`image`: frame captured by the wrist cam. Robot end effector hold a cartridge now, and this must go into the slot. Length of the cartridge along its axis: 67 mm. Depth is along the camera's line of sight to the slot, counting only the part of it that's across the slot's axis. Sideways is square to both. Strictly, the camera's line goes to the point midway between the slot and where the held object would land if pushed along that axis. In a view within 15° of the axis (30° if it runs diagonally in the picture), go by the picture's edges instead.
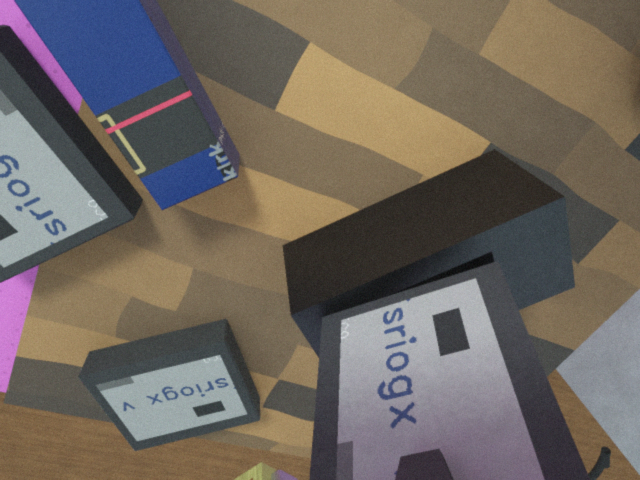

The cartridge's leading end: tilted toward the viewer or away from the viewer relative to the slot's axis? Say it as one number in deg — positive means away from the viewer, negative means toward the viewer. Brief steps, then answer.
If it were straight, the cartridge would be seen about 45° from end-on
It's seen about 46° from end-on
Its rear end leans 46 - 45 = 1° away from the viewer, so its leading end points toward the viewer
Answer: -1

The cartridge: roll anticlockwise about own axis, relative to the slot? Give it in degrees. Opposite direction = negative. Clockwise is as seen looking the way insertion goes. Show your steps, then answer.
Across its leading end, its midline runs from (334, 327) to (500, 276)
Matched to the slot, that would run from (331, 323) to (502, 282)
So it's rolled about 5° anticlockwise
Answer: +5

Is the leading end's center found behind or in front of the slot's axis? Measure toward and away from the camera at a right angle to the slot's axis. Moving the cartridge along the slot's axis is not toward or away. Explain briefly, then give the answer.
Leading end at (411, 304), slot at (412, 306)
Gap along the axis ≈ 6.6 mm
Pushed straight in, it lands at (405, 291)
Its miss has a component of 16.3 px toward the viewer
Scale that way ≈ 2.12 px/mm
Offset = 16.3 / 2.12 = 7.7 mm
Answer: In front

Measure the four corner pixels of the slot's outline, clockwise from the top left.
(322, 323), (491, 251), (501, 289), (341, 355)

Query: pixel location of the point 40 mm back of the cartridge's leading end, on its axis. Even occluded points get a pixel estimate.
(428, 418)

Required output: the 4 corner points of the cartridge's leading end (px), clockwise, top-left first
(325, 316), (494, 262), (505, 291), (342, 339)

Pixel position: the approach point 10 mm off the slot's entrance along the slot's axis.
(422, 325)

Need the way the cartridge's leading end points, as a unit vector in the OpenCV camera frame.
[0.06, -0.61, 0.79]

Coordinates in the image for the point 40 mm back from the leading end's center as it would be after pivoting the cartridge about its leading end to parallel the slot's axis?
(463, 407)
